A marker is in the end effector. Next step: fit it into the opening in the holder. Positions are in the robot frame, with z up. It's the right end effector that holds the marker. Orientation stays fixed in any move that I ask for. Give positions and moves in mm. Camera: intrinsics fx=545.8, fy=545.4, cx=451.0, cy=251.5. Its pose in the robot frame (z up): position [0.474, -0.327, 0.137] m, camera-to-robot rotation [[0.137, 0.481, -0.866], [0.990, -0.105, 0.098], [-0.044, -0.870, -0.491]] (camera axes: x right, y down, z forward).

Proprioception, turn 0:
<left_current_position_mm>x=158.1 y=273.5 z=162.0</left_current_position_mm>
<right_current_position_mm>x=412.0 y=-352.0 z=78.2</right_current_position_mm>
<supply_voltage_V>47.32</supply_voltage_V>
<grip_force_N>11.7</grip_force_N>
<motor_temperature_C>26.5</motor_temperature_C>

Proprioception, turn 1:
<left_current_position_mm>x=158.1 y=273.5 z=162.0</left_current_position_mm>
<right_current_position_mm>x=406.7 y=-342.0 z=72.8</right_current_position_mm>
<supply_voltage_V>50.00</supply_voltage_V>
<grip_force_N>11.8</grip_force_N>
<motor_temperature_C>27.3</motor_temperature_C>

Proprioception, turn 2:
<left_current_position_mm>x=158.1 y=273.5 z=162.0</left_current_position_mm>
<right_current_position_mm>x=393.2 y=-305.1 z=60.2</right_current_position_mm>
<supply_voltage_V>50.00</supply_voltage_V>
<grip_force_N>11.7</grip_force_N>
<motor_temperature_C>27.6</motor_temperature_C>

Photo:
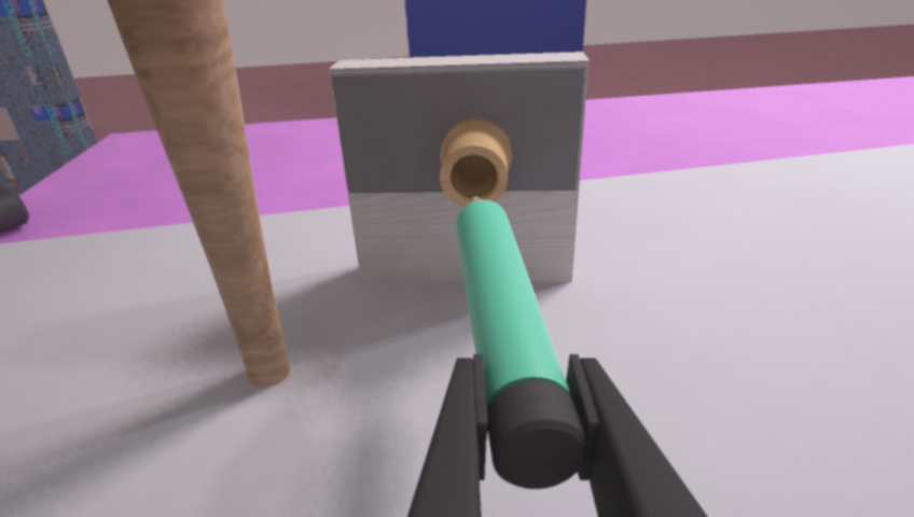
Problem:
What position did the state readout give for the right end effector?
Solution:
x=393.2 y=-305.1 z=60.2
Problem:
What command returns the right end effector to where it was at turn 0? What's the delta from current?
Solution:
x=18.8 y=-46.9 z=18.0
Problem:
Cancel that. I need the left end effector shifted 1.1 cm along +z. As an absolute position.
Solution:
x=158.1 y=273.5 z=173.0
